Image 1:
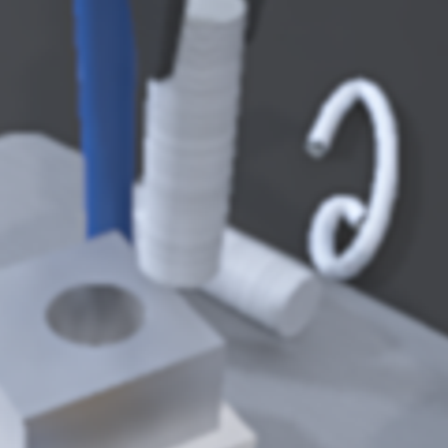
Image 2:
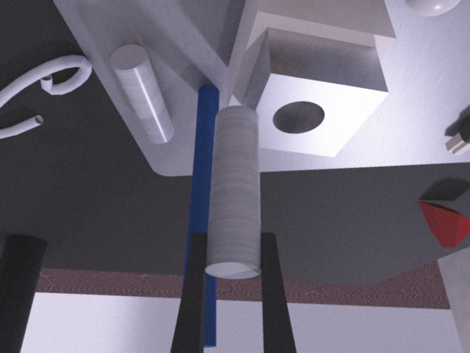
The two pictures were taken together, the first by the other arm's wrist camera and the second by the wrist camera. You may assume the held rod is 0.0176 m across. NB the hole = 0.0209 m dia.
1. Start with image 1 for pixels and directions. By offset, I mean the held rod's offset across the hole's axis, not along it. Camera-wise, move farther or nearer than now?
Nearer
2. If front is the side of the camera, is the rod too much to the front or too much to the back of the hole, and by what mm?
Too much to the back, 17.3 mm.
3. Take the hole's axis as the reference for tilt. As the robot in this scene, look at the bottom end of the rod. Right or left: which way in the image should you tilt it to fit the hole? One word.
right
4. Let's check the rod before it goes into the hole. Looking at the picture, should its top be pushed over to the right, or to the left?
Left
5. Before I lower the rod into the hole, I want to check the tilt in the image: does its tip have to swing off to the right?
Yes
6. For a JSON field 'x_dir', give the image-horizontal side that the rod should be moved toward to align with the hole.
left
